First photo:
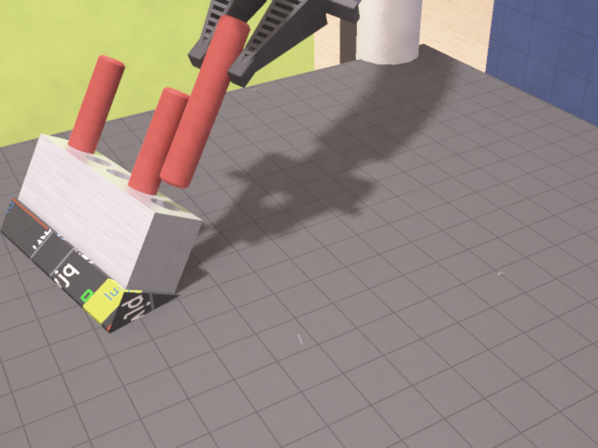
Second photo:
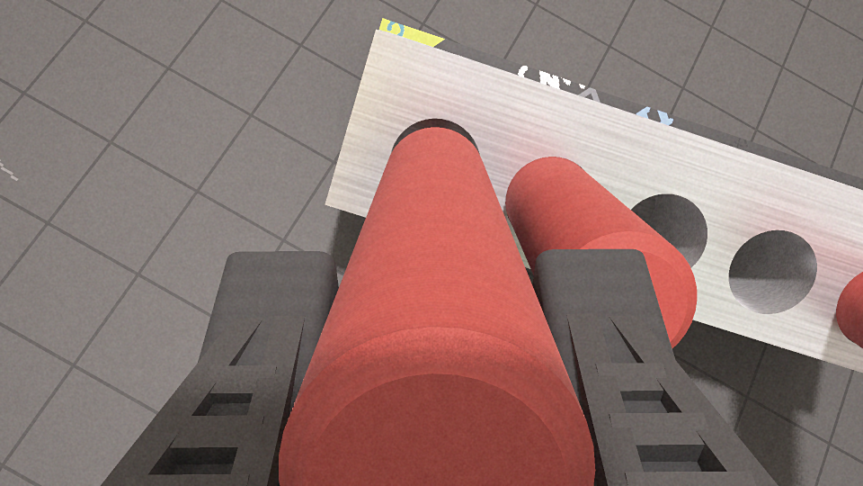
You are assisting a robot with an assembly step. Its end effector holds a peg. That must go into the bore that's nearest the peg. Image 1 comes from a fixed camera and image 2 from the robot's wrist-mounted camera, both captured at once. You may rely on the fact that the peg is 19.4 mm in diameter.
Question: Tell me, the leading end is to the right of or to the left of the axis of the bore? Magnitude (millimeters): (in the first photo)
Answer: 0.0 mm
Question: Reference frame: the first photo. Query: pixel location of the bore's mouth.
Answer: (165, 204)
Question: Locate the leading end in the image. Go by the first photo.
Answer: (173, 183)
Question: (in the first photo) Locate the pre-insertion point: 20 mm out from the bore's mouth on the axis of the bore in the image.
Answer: (176, 175)
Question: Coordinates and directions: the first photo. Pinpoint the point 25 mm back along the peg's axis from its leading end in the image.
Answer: (187, 146)
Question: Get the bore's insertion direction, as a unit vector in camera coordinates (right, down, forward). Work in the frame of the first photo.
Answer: [-0.38, 0.91, 0.16]
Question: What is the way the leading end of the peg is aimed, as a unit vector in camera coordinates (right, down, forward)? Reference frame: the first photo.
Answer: [-0.38, 0.91, 0.16]
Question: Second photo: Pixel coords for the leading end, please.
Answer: (435, 175)
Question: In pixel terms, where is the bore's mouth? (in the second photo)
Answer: (435, 164)
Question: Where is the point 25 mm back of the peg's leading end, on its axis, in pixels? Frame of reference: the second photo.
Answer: (435, 202)
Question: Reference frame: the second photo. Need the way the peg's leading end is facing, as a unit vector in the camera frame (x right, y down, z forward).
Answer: [0.00, -0.26, 0.97]
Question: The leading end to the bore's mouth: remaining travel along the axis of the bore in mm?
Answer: 14.3 mm
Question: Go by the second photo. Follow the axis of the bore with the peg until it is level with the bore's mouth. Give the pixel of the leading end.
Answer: (434, 164)
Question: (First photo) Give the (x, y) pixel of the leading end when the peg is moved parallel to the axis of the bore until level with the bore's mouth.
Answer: (165, 204)
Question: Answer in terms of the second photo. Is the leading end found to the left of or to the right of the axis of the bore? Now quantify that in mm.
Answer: 0.0 mm
